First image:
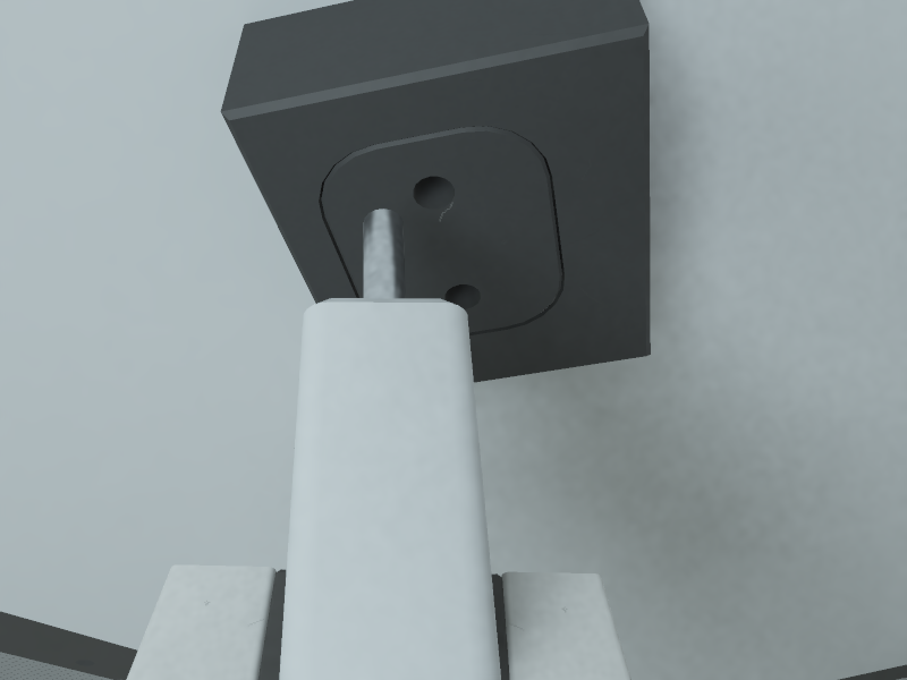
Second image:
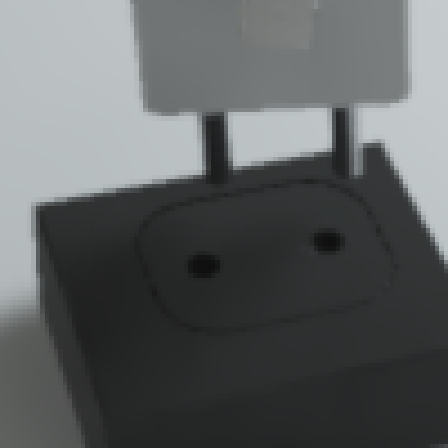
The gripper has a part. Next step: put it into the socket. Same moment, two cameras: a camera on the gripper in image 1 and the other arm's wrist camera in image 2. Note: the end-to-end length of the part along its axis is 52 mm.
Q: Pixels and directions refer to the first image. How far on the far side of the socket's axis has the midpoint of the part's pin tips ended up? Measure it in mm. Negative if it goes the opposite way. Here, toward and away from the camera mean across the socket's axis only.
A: -3.1
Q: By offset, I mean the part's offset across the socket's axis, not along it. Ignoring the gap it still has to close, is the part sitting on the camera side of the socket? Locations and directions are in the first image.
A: Yes
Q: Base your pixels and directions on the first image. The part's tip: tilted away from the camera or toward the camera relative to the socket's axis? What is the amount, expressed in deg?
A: 4.4° toward
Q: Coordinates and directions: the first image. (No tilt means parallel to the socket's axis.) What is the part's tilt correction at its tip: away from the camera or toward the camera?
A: The tip needs 4.4° away from the camera.
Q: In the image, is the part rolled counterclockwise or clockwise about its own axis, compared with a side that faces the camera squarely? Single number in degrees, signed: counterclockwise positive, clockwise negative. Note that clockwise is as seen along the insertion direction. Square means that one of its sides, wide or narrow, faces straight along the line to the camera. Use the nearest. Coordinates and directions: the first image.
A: -1.1
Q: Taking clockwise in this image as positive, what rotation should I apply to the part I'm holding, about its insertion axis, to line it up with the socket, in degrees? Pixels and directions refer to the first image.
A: -15.9°
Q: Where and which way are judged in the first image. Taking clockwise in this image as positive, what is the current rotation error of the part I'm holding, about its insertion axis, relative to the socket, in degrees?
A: +15.9°
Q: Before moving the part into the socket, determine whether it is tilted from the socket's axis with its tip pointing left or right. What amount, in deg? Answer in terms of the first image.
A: 1.2° left
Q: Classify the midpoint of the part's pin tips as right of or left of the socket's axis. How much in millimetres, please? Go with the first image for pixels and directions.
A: 8.5 mm left
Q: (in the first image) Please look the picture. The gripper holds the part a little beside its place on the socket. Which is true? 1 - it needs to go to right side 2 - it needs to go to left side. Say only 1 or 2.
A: 1
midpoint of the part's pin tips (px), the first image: x=382, y=275
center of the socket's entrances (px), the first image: x=449, y=248
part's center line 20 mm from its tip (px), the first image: x=383, y=419
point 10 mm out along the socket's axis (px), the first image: x=452, y=304
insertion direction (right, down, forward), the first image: [-0.04, -0.76, 0.65]
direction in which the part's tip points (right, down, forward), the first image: [-0.06, -0.81, 0.59]
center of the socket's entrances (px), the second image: x=265, y=253
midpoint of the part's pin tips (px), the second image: x=282, y=174
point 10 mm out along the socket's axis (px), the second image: x=266, y=202
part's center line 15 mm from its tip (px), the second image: x=277, y=97
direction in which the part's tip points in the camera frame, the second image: [0.04, 0.76, 0.65]
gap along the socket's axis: 7.8 mm
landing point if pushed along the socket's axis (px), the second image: x=281, y=214
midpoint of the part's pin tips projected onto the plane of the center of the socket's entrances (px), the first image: x=383, y=232
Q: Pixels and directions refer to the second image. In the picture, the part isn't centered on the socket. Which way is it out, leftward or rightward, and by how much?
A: Rightward, 2.2 mm
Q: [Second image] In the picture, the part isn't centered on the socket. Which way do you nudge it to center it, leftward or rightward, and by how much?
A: Leftward, 2.2 mm
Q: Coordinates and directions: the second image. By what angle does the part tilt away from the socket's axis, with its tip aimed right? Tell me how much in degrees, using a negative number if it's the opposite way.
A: 4.3
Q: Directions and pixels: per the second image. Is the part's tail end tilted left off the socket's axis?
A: yes
